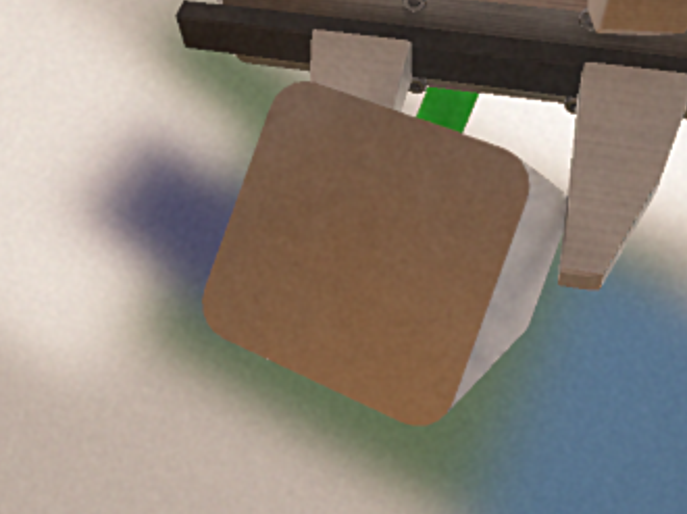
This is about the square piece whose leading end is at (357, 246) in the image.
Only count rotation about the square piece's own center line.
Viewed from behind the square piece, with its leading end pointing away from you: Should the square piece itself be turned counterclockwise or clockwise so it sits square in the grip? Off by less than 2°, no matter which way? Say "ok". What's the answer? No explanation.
Clockwise
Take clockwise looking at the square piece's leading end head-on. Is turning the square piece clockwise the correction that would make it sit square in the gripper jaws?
No
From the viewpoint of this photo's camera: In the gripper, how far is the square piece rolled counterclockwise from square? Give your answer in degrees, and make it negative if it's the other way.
-12
